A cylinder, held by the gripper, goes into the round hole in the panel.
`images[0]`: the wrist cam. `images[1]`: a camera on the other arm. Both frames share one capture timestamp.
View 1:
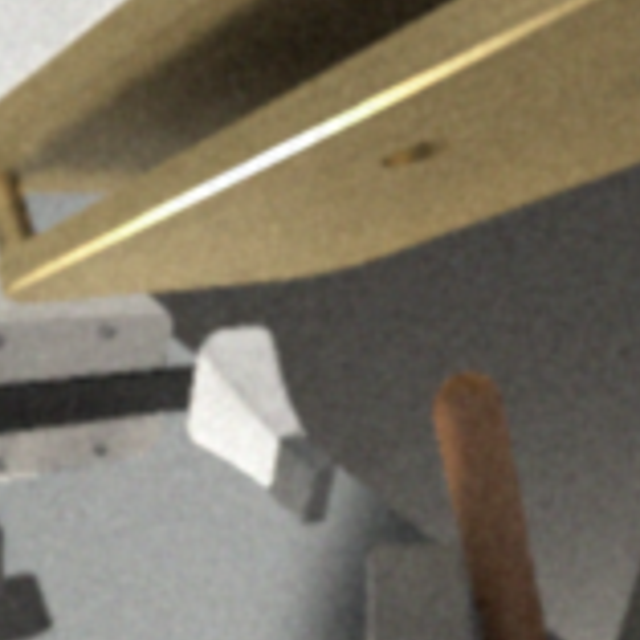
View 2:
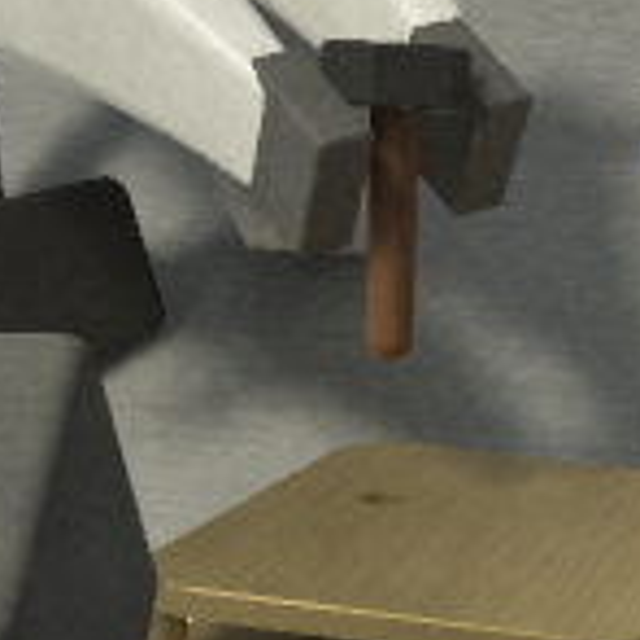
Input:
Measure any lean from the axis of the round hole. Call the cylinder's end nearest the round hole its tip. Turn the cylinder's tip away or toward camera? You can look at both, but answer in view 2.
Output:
away

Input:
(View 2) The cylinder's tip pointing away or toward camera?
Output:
toward
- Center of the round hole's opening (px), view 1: (418, 153)
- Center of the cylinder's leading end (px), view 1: (461, 373)
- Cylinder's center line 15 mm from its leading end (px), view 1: (491, 523)
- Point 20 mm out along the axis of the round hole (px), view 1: (461, 372)
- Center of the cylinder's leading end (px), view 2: (389, 361)
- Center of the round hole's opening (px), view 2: (381, 499)
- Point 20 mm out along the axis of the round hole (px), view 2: (388, 361)
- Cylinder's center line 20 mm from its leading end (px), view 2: (392, 217)
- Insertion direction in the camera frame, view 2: [-0.08, 0.97, 0.24]
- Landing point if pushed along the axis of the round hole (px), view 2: (382, 499)
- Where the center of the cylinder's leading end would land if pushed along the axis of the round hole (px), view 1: (418, 153)
